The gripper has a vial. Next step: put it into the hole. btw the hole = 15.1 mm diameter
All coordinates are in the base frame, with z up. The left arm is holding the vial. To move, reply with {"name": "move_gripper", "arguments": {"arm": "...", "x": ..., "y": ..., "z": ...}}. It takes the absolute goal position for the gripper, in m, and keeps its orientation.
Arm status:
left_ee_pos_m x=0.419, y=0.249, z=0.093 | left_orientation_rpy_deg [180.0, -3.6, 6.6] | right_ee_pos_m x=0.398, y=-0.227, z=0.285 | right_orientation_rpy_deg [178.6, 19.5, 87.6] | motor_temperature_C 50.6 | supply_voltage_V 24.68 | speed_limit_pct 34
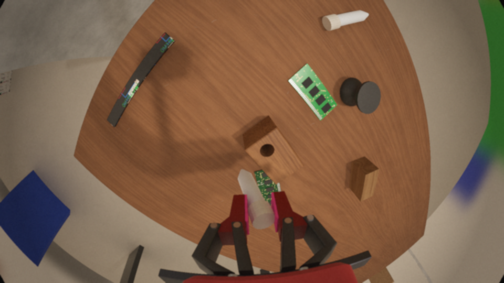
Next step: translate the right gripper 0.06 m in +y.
{"name": "move_gripper", "arguments": {"arm": "right", "x": 0.398, "y": -0.167, "z": 0.285}}

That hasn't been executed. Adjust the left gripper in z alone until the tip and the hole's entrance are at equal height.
{"name": "move_gripper", "arguments": {"arm": "left", "x": 0.419, "y": 0.249, "z": 0.090}}

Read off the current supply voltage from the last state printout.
24.68 V
